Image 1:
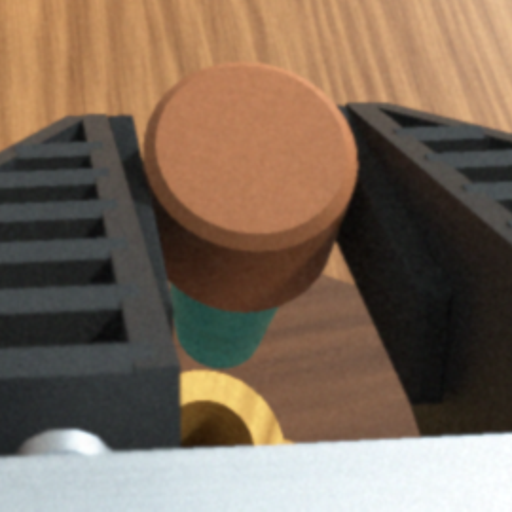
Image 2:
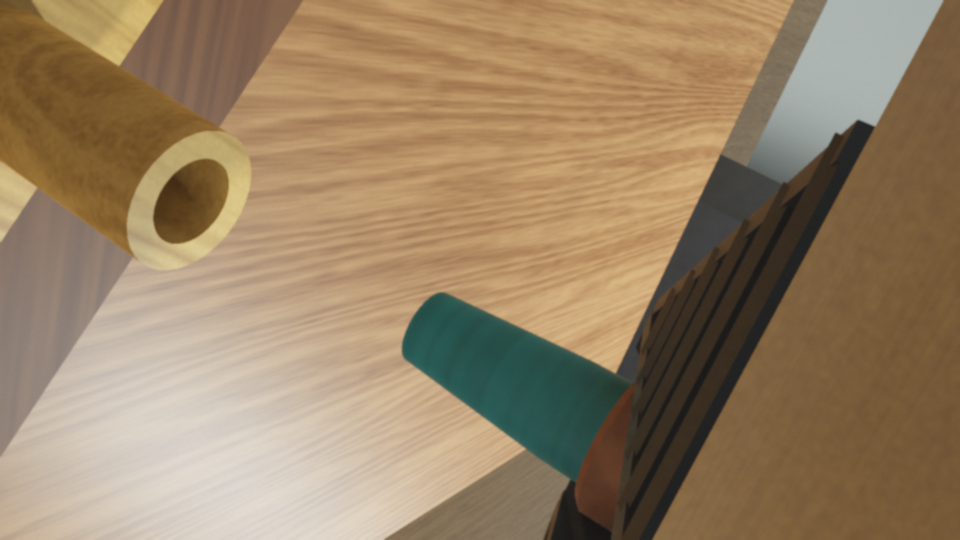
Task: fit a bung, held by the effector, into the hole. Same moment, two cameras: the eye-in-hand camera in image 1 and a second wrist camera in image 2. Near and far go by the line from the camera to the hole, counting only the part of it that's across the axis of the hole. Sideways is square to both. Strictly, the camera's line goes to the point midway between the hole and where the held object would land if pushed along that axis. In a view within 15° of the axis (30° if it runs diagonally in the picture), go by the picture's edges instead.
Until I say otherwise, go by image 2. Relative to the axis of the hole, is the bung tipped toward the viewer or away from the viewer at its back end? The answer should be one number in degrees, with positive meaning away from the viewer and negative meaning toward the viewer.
-1
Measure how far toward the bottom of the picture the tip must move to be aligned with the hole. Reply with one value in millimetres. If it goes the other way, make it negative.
3.0
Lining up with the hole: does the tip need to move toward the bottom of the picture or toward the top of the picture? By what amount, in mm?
3.0 mm down
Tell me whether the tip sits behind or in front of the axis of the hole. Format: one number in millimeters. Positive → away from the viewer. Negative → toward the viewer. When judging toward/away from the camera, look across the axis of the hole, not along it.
1.8
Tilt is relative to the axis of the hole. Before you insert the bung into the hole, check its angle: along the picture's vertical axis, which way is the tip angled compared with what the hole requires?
Down
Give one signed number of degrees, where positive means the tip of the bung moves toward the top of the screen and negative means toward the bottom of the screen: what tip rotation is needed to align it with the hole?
2
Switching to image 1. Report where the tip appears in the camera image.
(218, 325)
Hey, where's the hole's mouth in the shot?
(206, 448)
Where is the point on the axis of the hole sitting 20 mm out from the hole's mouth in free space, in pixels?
(222, 401)
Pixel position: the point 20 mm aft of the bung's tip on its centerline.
(231, 250)
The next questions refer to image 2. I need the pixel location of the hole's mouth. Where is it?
(192, 201)
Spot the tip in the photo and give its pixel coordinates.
(426, 326)
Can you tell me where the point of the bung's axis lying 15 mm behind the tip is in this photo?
(531, 388)
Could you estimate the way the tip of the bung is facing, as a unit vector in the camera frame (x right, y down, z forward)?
[-0.80, -0.44, 0.40]
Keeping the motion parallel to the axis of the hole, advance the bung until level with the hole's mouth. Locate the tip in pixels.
(213, 188)
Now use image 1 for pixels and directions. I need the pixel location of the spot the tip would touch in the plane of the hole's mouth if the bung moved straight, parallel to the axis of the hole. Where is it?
(189, 425)
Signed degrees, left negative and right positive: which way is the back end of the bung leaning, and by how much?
-2°
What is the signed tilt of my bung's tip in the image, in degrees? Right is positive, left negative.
2°
